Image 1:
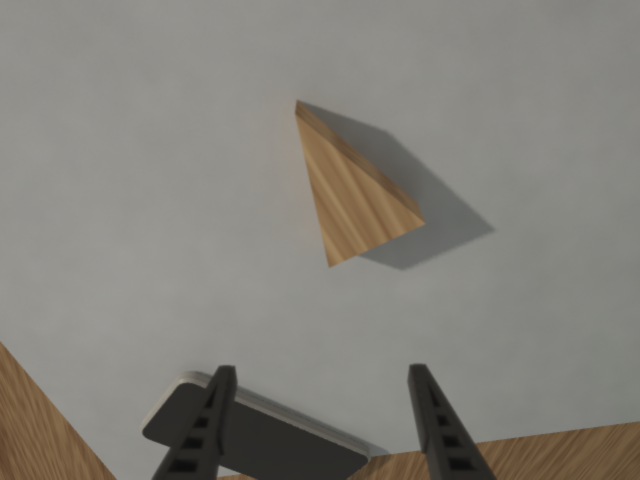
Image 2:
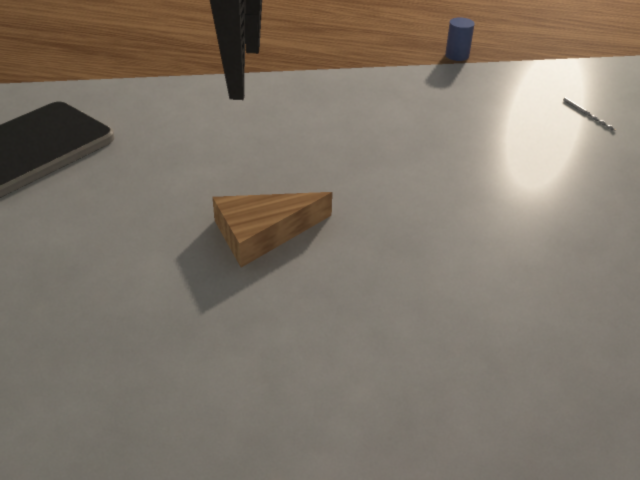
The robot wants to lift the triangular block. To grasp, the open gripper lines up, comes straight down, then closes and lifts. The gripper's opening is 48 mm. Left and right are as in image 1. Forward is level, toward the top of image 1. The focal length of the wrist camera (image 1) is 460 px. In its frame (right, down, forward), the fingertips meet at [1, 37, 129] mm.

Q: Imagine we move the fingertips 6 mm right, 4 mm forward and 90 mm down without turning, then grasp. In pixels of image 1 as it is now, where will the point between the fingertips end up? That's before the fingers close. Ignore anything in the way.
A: [335, 204]

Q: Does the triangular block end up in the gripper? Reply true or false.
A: false

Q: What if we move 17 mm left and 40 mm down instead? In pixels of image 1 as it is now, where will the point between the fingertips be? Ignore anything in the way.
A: [274, 284]

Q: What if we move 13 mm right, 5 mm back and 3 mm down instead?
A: [365, 375]

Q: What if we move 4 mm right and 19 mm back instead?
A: [334, 416]

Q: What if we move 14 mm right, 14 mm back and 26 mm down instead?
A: [361, 342]
